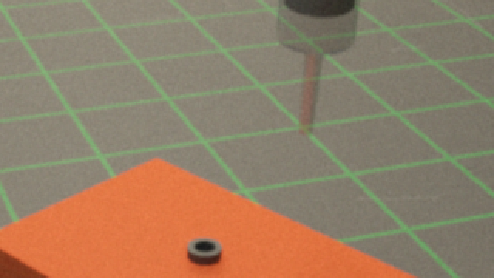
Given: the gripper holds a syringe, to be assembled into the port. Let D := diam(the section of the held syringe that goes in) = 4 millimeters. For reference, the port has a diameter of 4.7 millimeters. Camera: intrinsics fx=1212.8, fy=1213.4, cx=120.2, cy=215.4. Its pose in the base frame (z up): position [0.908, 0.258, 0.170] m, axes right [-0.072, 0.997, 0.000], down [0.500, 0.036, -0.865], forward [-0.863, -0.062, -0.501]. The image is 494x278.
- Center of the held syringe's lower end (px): (305, 131)
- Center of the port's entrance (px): (204, 246)
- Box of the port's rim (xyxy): [193, 240, 215, 252]
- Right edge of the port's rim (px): (215, 247)
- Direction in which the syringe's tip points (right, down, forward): [0.00, 0.83, 0.56]
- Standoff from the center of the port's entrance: 15 mm
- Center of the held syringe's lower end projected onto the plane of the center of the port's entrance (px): (300, 192)
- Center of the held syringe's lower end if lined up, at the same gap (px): (207, 182)
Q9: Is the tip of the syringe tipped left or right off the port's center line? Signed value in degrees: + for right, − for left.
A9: -1
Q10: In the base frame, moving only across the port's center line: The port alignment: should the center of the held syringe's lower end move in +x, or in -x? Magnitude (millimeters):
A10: 25 mm +x
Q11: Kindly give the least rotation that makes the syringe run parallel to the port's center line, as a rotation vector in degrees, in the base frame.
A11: [0, -4, 0]
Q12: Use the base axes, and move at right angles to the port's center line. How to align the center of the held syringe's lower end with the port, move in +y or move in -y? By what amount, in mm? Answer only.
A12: 21 mm -y
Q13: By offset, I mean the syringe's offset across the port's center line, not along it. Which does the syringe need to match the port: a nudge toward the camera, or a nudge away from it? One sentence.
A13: It needs a nudge toward the camera.
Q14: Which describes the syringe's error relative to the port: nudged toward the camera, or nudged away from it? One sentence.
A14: It's nudged away from the camera.
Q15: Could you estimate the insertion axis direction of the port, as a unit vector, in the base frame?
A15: [0.00, 0.00, -1.00]
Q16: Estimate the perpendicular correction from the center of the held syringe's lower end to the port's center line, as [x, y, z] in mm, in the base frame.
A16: [25.1, -21.4, 0.0]
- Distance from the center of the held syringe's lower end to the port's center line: 33 mm
